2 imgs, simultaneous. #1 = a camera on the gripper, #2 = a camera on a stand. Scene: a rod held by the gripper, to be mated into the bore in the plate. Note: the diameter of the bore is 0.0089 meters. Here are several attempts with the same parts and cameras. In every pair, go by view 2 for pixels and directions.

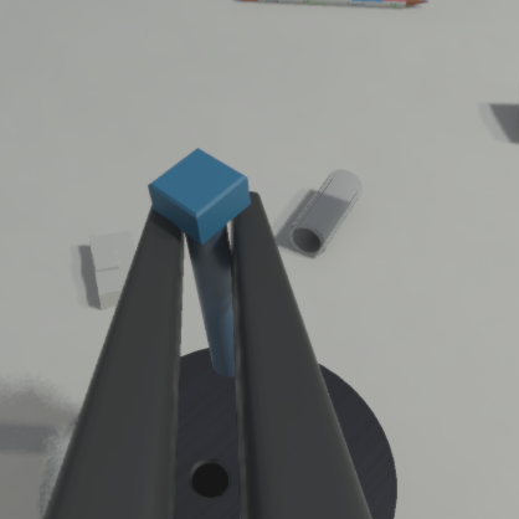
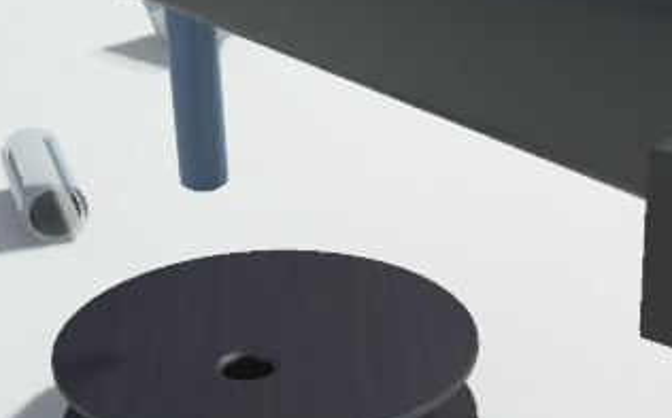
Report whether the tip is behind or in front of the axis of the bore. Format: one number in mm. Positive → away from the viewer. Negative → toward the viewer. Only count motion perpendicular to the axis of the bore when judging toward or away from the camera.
12.2
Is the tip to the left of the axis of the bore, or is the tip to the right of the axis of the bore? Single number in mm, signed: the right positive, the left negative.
-5.1
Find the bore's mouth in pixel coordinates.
(248, 365)
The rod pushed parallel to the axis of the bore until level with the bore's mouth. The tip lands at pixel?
(215, 333)

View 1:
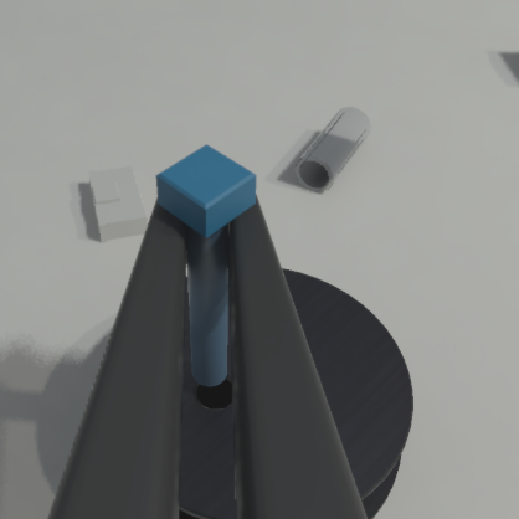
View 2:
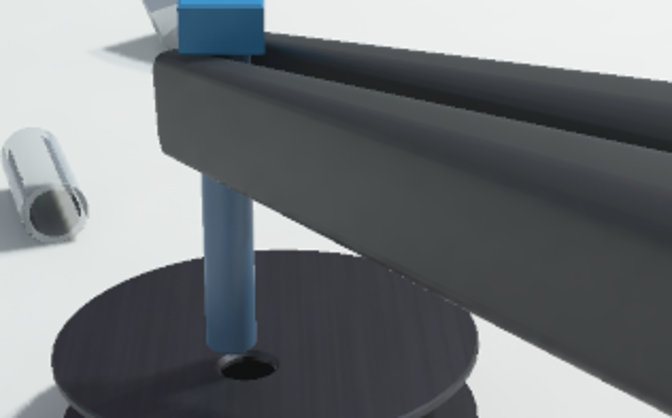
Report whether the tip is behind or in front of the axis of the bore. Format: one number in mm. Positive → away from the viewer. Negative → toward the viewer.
0.6
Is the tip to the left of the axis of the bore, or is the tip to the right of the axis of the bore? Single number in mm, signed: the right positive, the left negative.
-2.5
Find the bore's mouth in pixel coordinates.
(248, 365)
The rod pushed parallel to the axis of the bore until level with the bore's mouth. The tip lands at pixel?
(232, 364)

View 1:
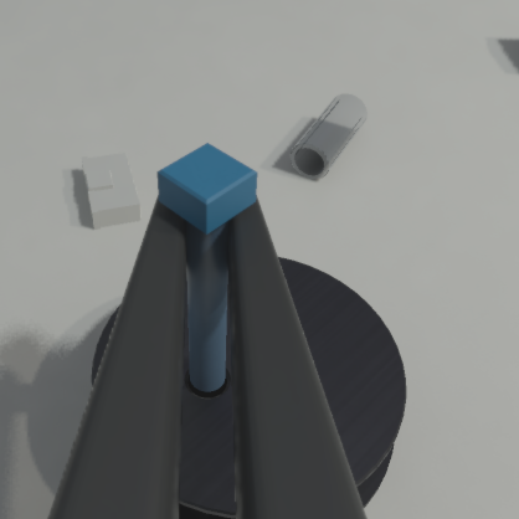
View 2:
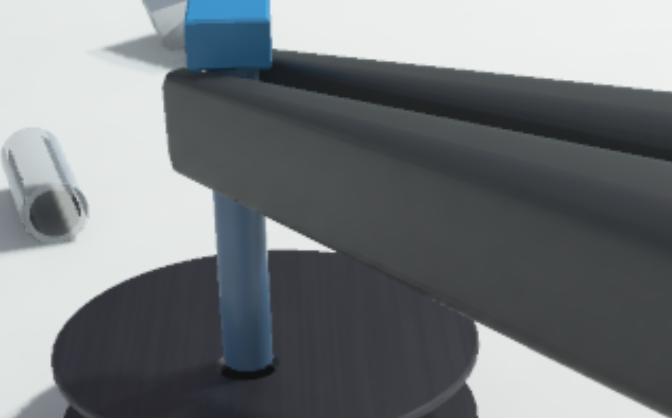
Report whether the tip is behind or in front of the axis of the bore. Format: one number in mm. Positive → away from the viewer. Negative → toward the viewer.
-0.2
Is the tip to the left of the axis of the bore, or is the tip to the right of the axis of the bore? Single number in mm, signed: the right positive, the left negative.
0.1
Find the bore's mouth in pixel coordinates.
(248, 365)
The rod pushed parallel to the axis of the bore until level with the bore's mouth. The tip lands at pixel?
(248, 365)

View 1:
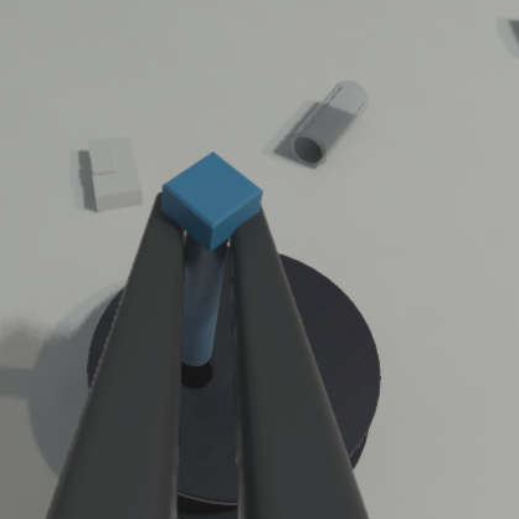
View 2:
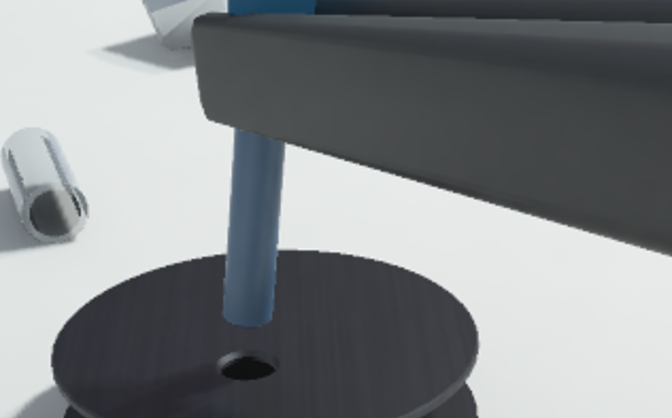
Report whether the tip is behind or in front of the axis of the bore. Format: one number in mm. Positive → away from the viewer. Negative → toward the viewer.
-0.2
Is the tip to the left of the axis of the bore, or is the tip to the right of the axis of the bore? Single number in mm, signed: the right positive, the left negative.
0.3
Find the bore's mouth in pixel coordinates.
(248, 365)
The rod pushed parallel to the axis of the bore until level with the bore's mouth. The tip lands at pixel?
(250, 365)

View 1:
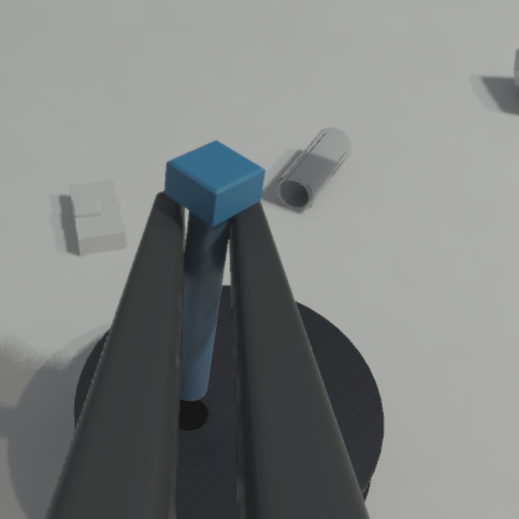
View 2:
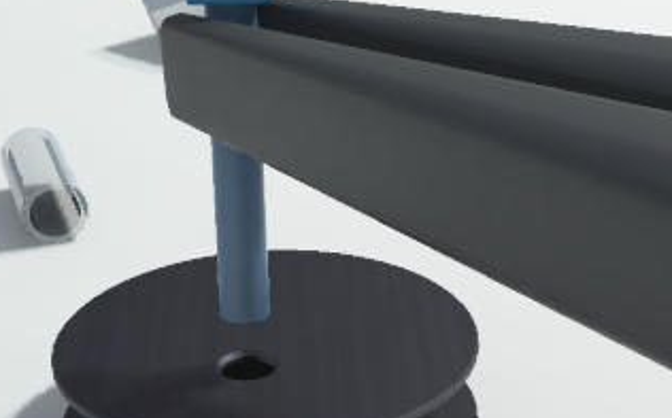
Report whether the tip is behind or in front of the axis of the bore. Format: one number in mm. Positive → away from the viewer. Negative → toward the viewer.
-0.2
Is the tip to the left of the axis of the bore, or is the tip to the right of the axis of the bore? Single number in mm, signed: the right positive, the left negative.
0.0
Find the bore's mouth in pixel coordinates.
(248, 365)
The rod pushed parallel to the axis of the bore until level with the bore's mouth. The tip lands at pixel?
(248, 365)
